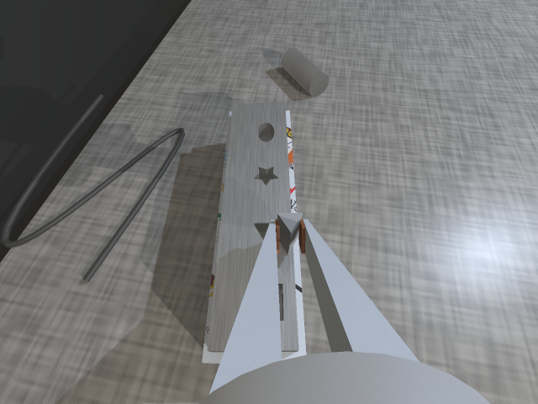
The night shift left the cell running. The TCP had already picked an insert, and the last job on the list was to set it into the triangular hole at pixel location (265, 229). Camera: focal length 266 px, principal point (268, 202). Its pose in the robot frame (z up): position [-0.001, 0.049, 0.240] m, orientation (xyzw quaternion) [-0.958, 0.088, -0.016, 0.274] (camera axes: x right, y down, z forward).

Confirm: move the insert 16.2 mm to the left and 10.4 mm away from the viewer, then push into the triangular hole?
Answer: Yes. It's already straight, so go ahead.

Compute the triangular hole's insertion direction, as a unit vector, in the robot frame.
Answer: [0.00, 0.00, -1.00]

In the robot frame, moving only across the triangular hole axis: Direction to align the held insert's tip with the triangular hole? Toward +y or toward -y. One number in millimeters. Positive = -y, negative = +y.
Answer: -13.5

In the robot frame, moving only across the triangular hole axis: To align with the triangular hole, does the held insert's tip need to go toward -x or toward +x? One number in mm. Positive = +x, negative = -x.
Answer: -13.6

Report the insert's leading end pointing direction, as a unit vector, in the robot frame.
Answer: [0.00, 0.00, -1.00]

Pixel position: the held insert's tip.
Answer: (287, 243)

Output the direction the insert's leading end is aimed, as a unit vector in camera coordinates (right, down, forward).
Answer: [0.02, 0.53, 0.85]

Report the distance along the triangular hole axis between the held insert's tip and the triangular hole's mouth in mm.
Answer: 0.1 mm

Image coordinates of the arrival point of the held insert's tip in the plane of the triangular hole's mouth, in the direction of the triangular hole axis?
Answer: (287, 243)

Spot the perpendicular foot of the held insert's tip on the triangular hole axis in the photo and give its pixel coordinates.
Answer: (265, 229)
